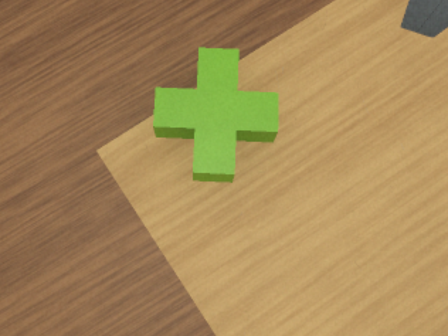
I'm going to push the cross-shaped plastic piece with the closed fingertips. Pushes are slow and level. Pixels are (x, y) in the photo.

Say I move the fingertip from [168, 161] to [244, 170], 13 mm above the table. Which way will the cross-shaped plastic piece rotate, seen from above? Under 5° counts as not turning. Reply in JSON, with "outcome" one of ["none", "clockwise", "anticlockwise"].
{"outcome": "anticlockwise"}
